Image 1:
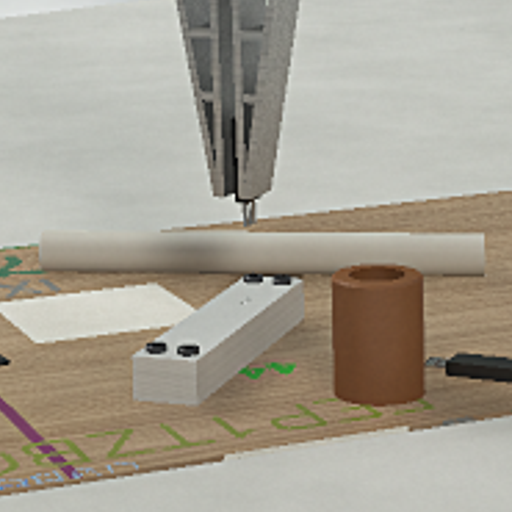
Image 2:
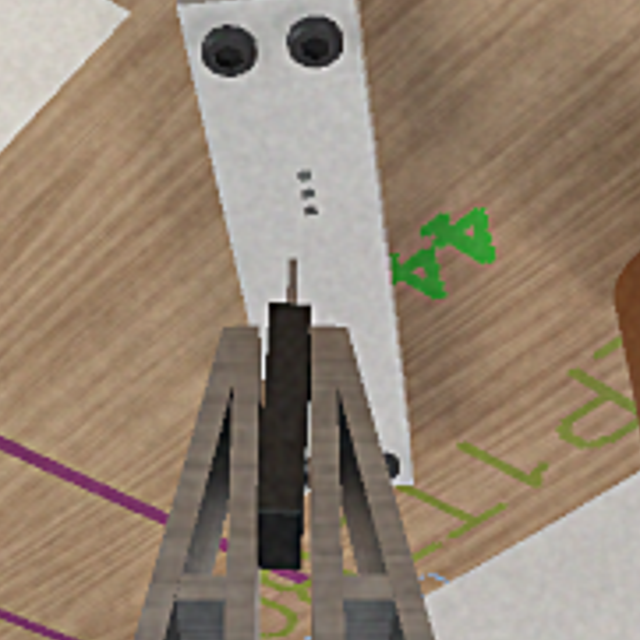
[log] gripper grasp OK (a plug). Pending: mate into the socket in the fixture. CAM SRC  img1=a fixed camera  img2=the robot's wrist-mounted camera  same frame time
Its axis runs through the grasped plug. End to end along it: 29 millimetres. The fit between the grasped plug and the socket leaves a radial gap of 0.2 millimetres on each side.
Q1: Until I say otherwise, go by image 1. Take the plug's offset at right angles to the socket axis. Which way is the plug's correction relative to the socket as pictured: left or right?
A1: Left
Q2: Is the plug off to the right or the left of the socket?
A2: It's off to the right.
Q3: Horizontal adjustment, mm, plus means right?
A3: -1.6 mm
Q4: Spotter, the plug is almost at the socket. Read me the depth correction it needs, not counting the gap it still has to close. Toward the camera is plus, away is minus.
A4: +6.5 mm
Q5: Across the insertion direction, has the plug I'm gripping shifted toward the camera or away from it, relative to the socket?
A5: It has shifted away from the camera.
